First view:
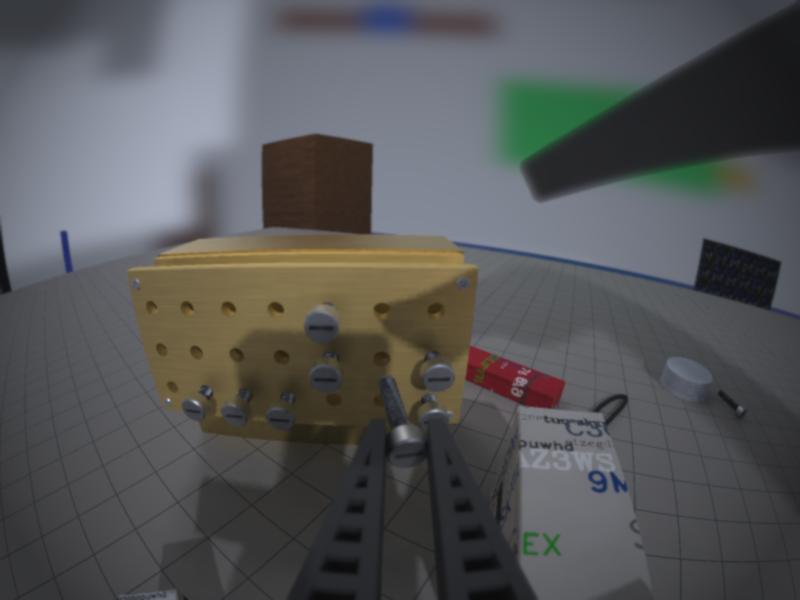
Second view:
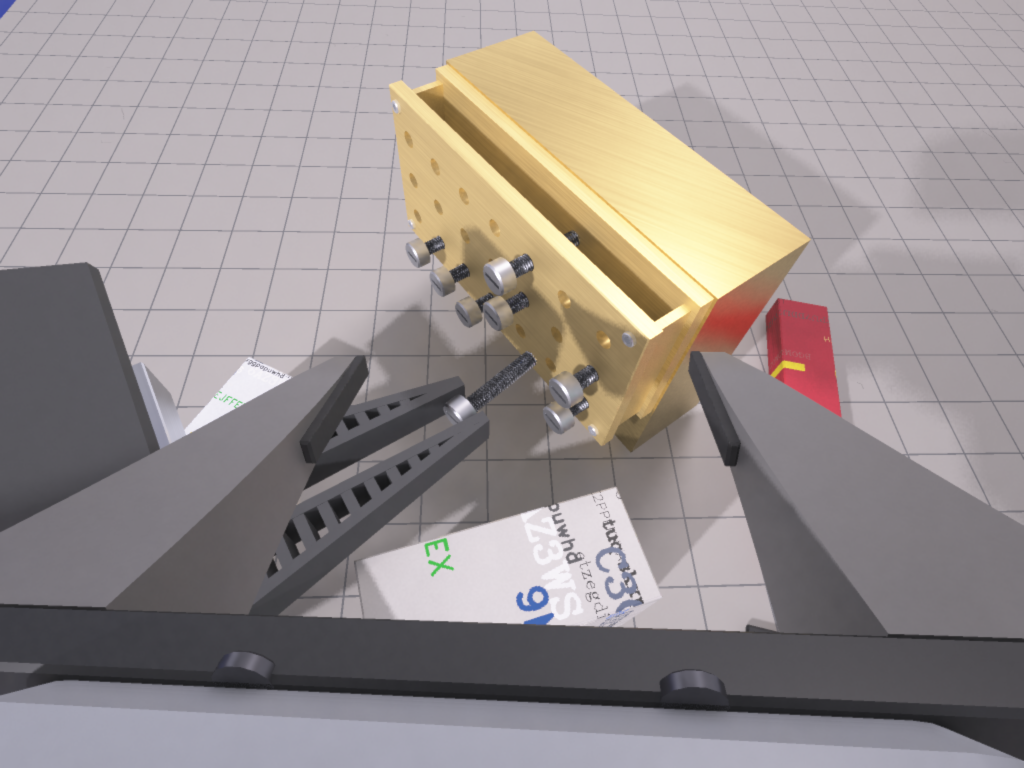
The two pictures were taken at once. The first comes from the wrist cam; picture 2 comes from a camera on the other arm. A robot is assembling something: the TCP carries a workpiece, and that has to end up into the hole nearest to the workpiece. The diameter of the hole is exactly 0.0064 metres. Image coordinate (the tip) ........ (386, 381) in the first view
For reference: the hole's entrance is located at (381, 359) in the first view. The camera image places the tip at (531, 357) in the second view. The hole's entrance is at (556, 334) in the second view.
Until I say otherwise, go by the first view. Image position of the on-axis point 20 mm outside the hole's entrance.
(382, 389)
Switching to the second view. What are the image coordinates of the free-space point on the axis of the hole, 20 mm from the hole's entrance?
(510, 361)
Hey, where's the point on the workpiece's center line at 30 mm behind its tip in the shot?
(465, 409)
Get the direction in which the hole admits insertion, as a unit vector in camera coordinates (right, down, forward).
[0.80, -0.48, 0.34]
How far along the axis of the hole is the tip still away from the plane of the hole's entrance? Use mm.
12.3 mm
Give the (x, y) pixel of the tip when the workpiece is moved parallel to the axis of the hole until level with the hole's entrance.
(558, 341)
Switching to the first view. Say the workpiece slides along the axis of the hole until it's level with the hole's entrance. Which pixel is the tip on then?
(385, 363)
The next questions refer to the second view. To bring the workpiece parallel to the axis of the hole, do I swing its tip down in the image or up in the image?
Down
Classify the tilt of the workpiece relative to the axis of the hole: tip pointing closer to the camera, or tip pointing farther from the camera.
Farther
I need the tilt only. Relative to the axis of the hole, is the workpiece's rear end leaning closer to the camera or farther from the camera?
Closer
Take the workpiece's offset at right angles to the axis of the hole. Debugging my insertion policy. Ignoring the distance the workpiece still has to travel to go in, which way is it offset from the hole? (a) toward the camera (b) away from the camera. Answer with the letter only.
b
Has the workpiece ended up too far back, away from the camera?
Yes
